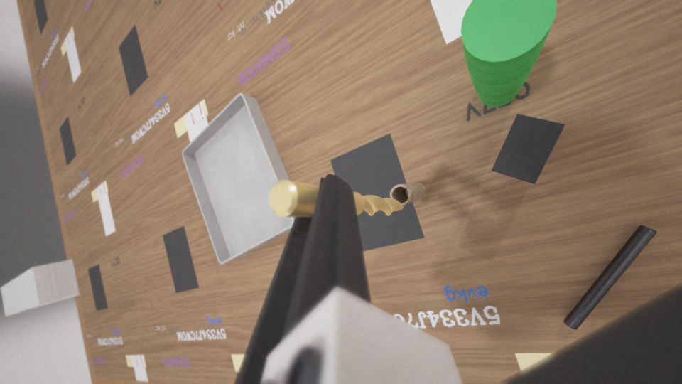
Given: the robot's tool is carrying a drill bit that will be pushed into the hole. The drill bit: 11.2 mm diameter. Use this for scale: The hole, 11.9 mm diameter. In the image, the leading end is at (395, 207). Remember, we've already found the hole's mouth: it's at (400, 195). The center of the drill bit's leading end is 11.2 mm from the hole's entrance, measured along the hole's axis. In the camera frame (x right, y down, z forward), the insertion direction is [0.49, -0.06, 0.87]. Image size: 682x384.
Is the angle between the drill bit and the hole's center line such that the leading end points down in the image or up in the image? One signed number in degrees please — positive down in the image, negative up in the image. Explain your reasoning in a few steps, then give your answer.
Leading end at (395, 207)
50 mm back along its center line: (365, 205)
If it were straight, that would be at (364, 218)
The difference has a component of 12.5 px up in the image
At about 1.99 px/mm, that's 12.5 / 1.99 = 6.3 mm
Its rear end leans asin(6.3 / 50) = 7° that way, so its leading end points down in the image
Answer: 7

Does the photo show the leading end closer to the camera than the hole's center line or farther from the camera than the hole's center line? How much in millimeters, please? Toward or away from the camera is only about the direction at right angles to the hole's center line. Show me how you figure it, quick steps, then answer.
Leading end at (395, 207), hole at (400, 195)
Gap along the axis ≈ 11.2 mm
Pushed straight in, it lands at (400, 205)
Its miss has a component of 3.2 px farther from the camera
Scale that way ≈ 1.37 px/mm
Offset = 3.2 / 1.37 = 2.3 mm
Answer: farther, 2.3 mm

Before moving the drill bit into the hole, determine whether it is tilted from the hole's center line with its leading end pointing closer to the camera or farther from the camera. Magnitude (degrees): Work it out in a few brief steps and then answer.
Leading end at (395, 207)
50 mm back along its center line: (365, 205)
If it were straight, that would be at (364, 218)
The difference has a component of 4.0 px closer to the camera
At about 1.79 px/mm, that's 4.0 / 1.79 = 2.2 mm
Its rear end leans asin(2.2 / 50) = 3° that way, so its leading end points farther from the camera
Answer: farther, 3°
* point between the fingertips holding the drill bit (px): (324, 198)
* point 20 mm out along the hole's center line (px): (390, 197)
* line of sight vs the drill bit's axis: 17°
